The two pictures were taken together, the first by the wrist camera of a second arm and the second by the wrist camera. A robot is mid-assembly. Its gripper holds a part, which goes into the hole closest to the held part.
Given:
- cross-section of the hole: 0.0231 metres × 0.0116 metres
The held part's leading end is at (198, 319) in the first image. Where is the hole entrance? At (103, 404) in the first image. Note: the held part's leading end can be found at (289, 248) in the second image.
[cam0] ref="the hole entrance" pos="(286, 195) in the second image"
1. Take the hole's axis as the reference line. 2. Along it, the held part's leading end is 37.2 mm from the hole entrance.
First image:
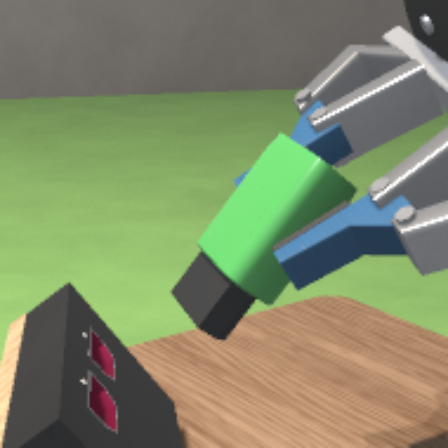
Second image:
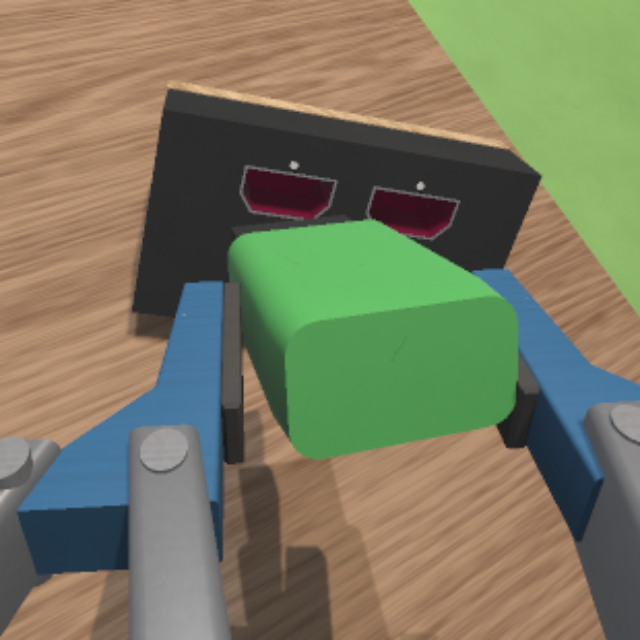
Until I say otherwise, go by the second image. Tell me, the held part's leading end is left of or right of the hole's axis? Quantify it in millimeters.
2 mm left
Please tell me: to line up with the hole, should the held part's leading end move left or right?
Right
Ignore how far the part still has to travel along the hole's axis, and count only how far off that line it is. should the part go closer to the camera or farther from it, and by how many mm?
farther from the camera, 7 mm
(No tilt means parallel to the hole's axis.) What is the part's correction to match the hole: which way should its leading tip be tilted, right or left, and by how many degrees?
Right, 11 degrees
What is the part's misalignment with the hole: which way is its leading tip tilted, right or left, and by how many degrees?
Left, 11 degrees
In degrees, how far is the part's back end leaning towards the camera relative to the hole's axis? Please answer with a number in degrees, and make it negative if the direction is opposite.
13
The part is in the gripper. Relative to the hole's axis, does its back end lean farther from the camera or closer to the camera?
Closer
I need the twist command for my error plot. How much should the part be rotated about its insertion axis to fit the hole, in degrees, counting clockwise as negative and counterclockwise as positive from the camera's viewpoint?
-13°
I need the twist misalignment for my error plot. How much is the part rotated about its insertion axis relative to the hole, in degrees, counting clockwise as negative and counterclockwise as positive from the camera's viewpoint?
13°
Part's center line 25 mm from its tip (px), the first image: (255, 244)
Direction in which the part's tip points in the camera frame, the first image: [-0.60, 0.78, 0.20]
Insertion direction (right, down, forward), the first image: [-0.81, 0.57, 0.15]
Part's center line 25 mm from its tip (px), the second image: (330, 292)
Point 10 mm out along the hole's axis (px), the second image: (291, 213)
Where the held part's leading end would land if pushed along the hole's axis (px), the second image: (272, 172)
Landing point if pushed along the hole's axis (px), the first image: (90, 397)
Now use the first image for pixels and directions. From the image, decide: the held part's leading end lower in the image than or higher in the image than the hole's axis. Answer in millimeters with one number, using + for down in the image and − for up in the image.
-4
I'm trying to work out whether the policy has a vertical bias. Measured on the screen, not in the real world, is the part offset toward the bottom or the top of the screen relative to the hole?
Top
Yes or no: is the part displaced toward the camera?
Yes
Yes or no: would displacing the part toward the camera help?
No
